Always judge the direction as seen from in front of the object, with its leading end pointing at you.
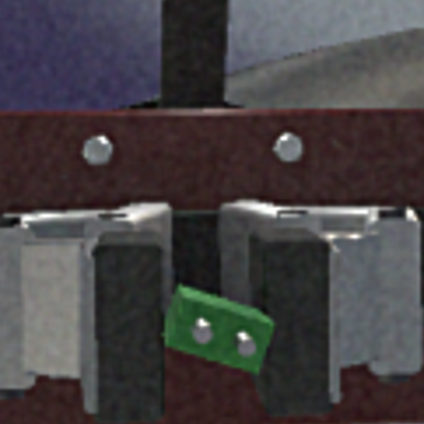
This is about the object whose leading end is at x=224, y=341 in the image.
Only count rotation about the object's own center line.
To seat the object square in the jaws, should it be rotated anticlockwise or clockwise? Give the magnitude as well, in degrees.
anticlockwise, 19.4°
